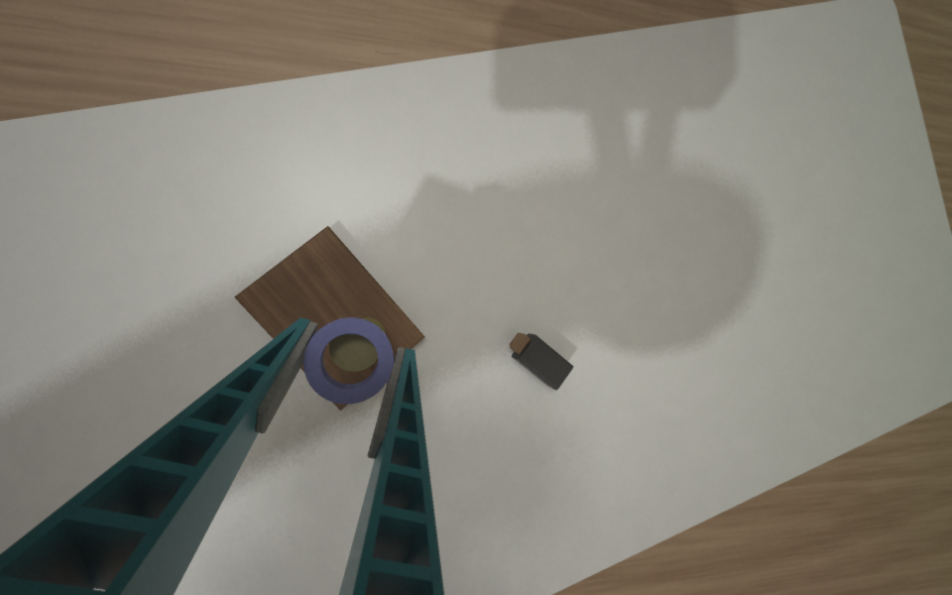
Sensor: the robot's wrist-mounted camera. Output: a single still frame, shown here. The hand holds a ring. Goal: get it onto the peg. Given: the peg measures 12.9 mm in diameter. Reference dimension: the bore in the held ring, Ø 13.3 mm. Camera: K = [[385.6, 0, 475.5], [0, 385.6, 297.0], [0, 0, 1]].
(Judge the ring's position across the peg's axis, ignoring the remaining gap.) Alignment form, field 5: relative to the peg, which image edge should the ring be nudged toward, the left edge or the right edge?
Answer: Right edge
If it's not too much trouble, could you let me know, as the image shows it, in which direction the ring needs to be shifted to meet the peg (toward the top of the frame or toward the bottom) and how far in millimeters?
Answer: Toward the top of the frame, 2.7 mm
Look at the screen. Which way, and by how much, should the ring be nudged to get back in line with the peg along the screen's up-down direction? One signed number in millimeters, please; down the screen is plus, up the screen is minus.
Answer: -2.7 mm
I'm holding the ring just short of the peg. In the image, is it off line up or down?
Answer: down
